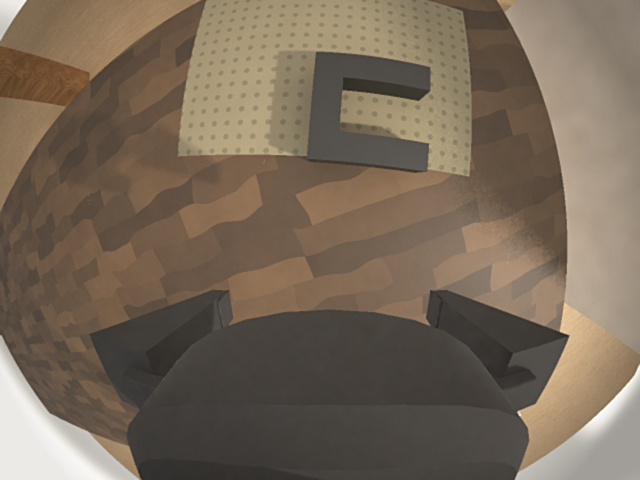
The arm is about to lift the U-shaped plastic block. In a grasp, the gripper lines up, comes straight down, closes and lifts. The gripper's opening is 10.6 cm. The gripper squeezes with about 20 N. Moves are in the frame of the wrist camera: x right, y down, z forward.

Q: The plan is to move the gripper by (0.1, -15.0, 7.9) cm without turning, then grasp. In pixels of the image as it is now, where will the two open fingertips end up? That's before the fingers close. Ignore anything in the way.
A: (267, 113) and (385, 112)

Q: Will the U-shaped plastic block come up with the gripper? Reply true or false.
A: true
